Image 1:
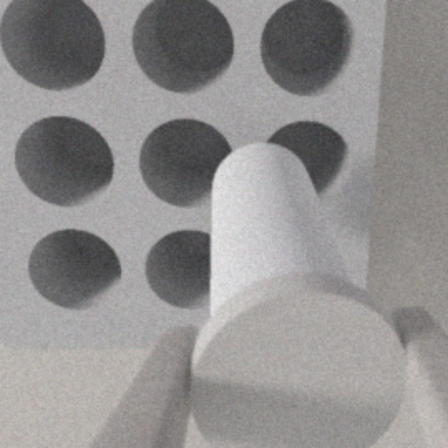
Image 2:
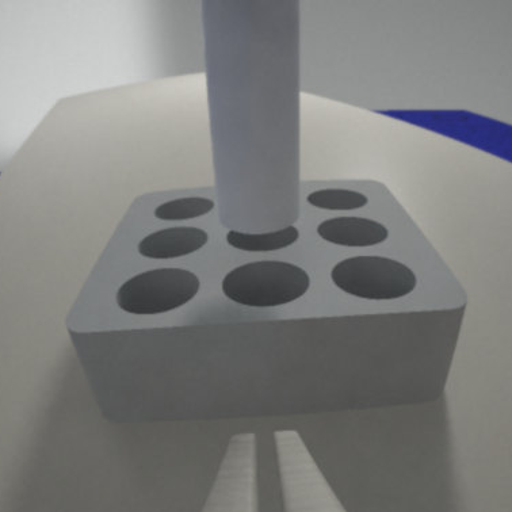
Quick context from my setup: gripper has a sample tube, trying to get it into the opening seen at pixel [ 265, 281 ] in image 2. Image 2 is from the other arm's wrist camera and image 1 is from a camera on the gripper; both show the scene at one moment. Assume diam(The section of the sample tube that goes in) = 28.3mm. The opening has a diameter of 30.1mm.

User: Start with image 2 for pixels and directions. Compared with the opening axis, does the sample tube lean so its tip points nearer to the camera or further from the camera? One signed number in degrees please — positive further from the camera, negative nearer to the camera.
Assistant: 5

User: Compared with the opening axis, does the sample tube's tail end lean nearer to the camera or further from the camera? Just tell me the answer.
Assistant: Nearer

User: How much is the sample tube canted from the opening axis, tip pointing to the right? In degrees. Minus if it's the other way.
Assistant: -1

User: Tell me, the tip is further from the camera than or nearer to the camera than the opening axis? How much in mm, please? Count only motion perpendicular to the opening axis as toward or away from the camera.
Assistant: Further, 13.9 mm

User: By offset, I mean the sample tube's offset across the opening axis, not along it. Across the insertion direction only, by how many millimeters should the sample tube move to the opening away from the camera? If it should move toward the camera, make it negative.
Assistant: -13.9 mm
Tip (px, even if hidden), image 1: (261, 188)
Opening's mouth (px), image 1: (305, 165)
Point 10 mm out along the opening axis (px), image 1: (307, 176)
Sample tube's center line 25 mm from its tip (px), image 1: (268, 221)
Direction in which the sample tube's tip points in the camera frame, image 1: [-0.16, -0.31, 0.94]
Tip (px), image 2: (258, 216)
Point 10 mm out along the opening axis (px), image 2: (264, 255)
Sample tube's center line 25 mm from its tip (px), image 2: (255, 148)
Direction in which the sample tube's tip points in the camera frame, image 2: [0.01, 0.75, 0.66]
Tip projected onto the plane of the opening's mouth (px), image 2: (261, 262)
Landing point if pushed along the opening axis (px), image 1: (262, 168)
